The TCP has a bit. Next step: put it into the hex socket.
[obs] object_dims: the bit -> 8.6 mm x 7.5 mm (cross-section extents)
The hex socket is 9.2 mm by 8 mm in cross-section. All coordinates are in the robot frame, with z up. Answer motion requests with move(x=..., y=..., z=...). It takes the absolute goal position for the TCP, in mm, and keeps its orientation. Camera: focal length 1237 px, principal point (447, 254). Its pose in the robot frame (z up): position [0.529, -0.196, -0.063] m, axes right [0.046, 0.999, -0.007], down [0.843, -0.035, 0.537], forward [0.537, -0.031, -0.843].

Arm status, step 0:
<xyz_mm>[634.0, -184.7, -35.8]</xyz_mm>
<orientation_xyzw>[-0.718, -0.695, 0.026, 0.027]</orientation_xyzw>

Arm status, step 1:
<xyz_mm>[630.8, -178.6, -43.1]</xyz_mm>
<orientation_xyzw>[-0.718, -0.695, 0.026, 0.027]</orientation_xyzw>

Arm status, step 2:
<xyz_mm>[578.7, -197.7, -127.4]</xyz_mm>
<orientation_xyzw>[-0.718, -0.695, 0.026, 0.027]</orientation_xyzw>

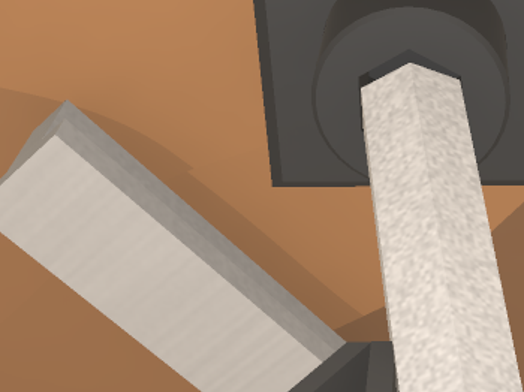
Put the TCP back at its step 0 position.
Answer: move(x=634.0, y=-184.7, z=-35.8)
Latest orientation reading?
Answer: [-0.718, -0.695, 0.026, 0.027]
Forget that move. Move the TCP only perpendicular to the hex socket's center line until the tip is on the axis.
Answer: move(x=579.6, y=-197.8, z=-127.4)
